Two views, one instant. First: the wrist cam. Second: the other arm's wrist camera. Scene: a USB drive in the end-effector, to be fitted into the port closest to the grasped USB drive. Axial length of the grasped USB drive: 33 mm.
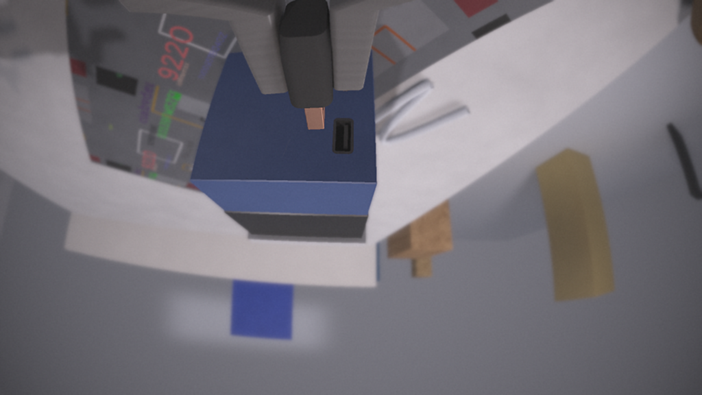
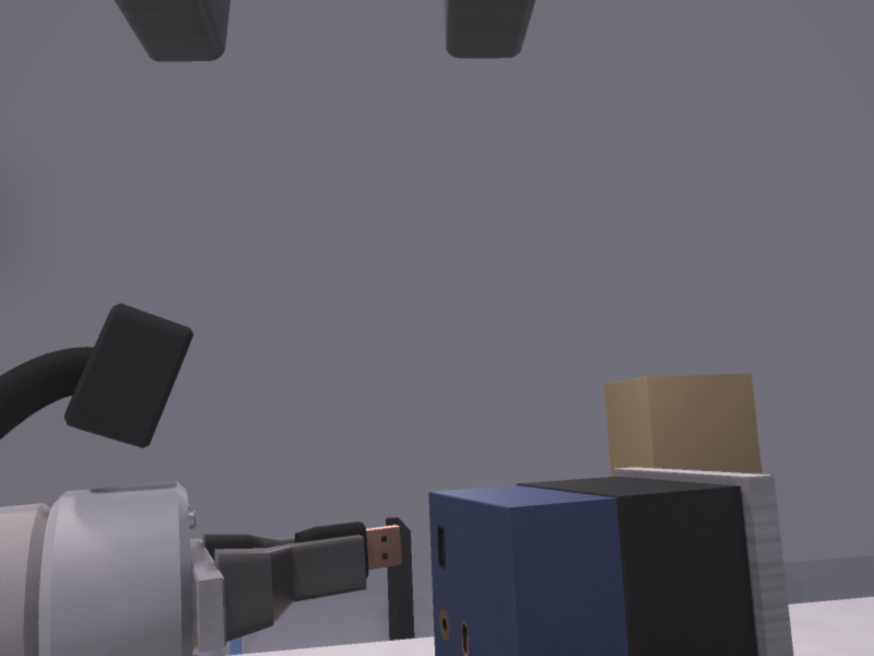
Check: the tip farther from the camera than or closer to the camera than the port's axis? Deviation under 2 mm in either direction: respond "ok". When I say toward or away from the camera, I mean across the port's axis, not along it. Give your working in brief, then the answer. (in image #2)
Image #2: tip at [399, 544], port at [441, 547]
Image #1: tip at [316, 112], port at [343, 135]
Let g be the gap along the axis, d the offset away from image #2's camera, and s the offset downward in image #2
s ≈ -2.1 mm
In image #2 it looks 13.5 mm out along the axis: 0.94 g + 0.35 d = 13.5
In image #1 it looks -7.7 mm across the axis (right is positive): 0.99 d - 0.15 s = -7.7
Solving: g = 17.4 mm, d = -8.1 mm
So: Closer
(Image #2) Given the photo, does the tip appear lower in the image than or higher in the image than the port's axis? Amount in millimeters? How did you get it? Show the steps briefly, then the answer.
Tip at [399, 544], port at [441, 547]
Gap along the axis ≈ 17.3 mm
Pushed straight in, it lands at [449, 539]
Its miss has a component of 6.6 px up in the image
Scale that way ≈ 3.11 px/mm
Offset = 6.6 / 3.11 = 2.1 mm
So: Higher, 2.1 mm
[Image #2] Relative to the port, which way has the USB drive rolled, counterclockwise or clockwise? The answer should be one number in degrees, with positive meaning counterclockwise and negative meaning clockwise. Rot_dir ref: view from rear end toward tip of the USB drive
2
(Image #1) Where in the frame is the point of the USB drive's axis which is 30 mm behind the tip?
[306, 26]
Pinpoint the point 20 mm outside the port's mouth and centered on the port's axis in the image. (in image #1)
[343, 98]
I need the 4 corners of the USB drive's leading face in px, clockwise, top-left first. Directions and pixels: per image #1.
[310, 97], [325, 97], [324, 129], [307, 130]
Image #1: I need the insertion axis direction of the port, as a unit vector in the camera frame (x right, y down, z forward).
[-0.03, 0.34, 0.94]
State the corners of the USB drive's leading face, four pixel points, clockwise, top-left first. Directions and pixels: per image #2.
[395, 525], [400, 526], [403, 564], [398, 563]
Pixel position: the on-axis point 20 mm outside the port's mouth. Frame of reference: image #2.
[385, 553]
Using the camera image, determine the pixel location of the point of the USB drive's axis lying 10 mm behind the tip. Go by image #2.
[369, 548]
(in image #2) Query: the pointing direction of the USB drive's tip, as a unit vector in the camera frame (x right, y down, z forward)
[0.93, -0.02, 0.37]
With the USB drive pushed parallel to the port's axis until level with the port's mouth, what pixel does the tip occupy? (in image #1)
[320, 143]
